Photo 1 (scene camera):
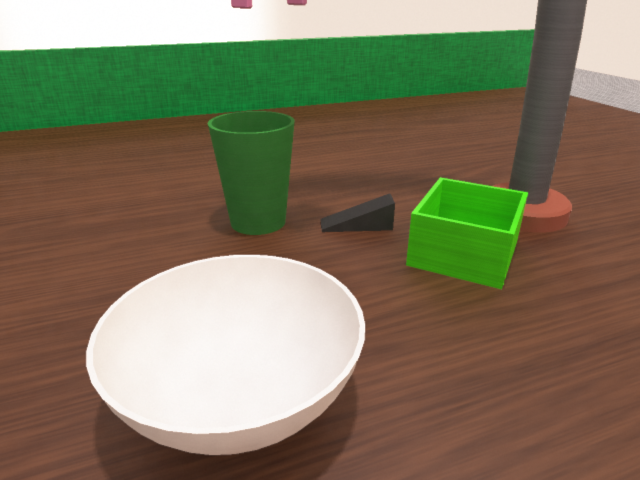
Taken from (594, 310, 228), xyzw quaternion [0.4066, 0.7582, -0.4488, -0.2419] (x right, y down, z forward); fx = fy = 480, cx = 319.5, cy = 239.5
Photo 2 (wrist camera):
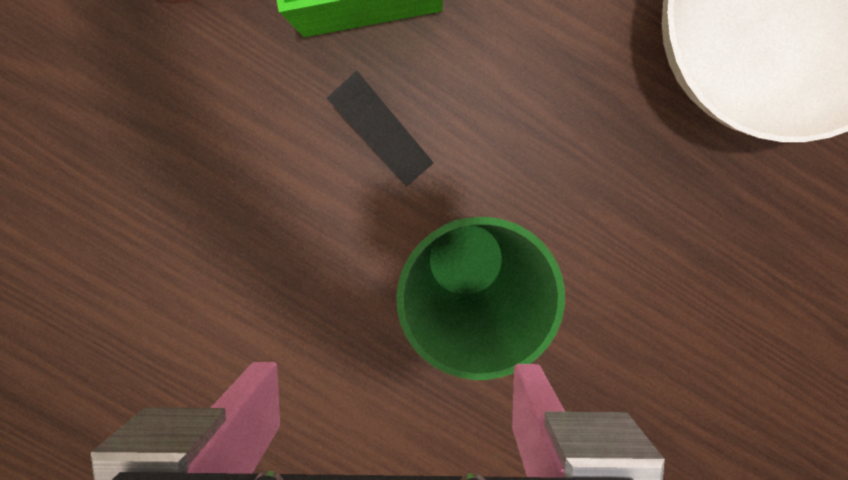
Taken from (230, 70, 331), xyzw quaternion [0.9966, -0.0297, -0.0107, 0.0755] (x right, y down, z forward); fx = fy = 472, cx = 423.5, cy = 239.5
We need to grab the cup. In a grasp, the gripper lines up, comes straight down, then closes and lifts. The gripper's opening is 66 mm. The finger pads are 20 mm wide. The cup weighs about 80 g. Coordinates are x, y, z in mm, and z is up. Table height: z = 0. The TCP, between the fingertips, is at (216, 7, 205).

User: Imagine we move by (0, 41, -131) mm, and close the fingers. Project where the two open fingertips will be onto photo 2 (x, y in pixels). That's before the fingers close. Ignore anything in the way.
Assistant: (348, 210) and (469, 210)

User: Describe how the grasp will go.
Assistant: A finger hits the cup on the way in.
